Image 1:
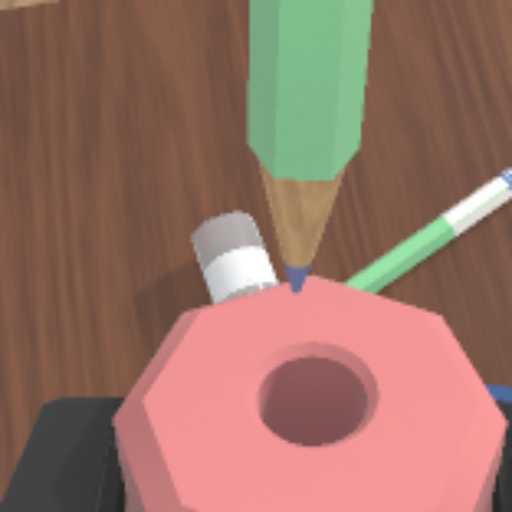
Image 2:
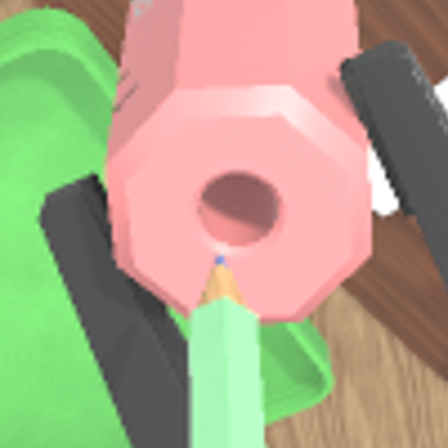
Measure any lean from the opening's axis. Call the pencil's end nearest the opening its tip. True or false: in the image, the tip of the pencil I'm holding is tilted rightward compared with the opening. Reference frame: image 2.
False
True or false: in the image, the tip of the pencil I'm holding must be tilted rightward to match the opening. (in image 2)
True
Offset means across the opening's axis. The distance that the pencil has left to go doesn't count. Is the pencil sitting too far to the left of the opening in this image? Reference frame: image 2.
Yes
